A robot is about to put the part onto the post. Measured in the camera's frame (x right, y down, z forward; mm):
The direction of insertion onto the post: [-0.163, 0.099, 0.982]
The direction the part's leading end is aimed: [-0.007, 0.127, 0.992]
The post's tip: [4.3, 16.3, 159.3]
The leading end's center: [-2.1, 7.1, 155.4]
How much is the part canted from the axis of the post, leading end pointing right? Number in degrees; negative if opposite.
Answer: 9
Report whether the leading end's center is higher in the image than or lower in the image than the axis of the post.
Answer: higher
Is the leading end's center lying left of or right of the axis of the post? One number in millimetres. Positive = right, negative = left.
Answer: -7.1
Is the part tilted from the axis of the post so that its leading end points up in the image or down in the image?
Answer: down
